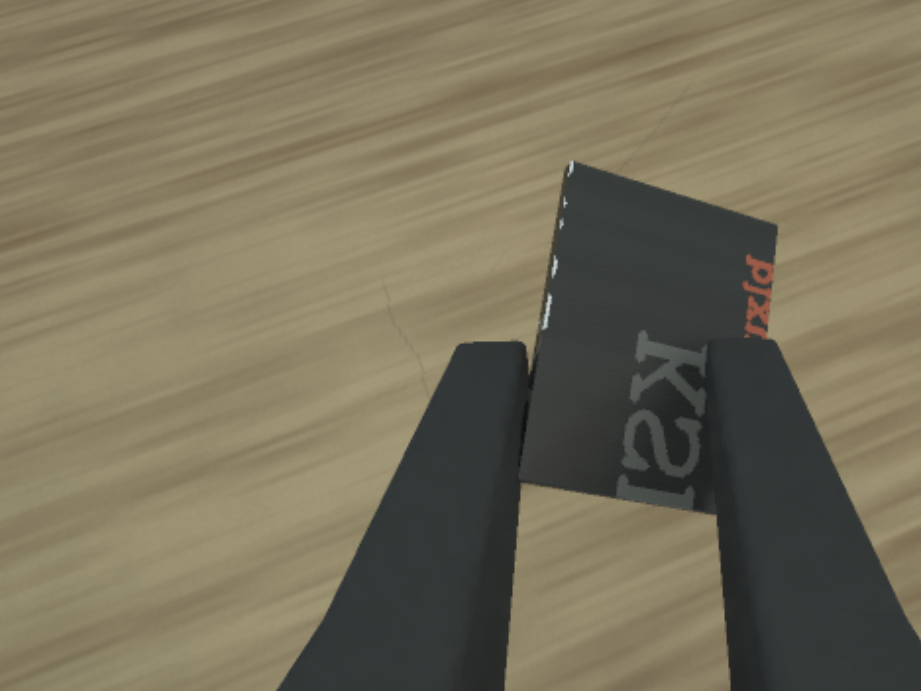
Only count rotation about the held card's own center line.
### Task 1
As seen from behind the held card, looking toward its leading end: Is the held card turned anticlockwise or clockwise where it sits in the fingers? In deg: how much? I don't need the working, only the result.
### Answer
23° clockwise

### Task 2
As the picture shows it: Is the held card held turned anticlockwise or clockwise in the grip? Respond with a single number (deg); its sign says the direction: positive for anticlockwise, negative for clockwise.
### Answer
-23

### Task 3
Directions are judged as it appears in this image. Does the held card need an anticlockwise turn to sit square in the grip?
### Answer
yes
